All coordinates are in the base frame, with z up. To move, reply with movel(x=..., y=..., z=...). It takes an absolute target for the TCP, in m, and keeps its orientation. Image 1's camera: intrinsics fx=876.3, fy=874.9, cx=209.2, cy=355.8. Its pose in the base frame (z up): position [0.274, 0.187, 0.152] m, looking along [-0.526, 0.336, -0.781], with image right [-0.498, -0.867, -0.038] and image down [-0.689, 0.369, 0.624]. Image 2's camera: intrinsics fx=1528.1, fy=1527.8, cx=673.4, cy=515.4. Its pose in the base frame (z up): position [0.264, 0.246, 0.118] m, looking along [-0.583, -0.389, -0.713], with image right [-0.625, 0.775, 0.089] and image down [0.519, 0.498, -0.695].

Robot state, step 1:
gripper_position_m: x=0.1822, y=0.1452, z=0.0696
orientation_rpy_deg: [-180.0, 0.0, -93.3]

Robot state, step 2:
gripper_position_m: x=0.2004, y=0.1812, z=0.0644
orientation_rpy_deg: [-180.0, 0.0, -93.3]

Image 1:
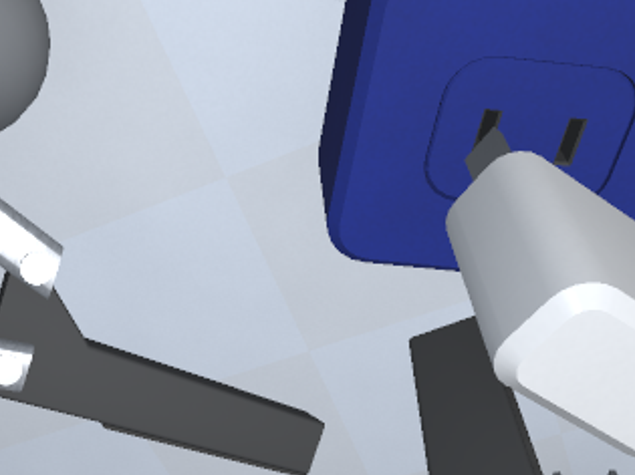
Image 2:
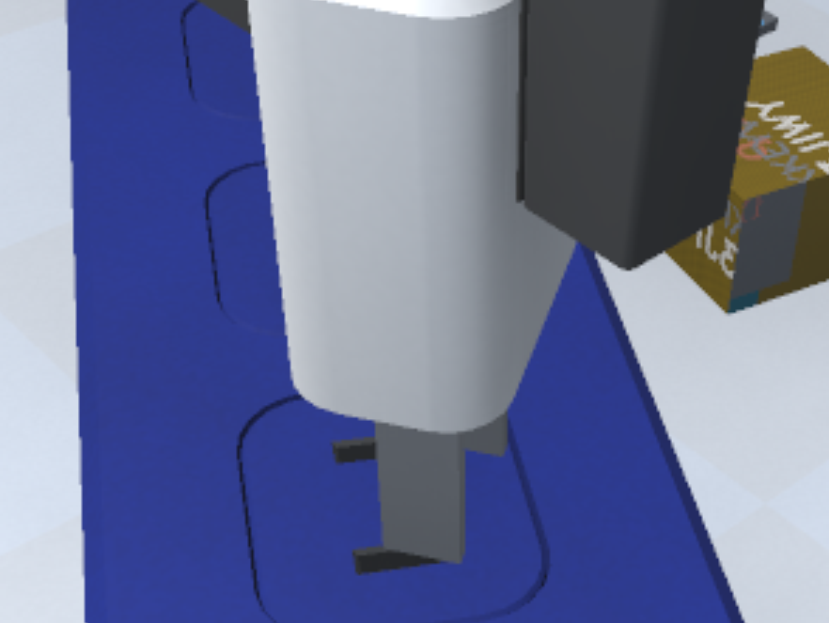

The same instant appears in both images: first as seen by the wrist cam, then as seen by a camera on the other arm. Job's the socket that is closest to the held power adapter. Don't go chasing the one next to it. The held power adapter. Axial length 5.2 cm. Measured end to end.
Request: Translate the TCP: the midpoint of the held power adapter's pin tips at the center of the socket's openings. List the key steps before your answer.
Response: Now at x=0.2004, y=0.1812, z=0.0644
Move by x=0.0033, y=-0.0034, z=-0.0002
x: 0.2004 + 0.0033 = 0.2037
y: 0.1812 - 0.0034 = 0.1778
z: 0.0644 - 0.0002 = 0.0642
Final answer: movel(x=0.2037, y=0.1778, z=0.0642)

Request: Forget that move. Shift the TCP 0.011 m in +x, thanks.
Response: movel(x=0.2114, y=0.1812, z=0.0644)

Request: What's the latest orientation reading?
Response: [-180.0, 0.0, -93.3]
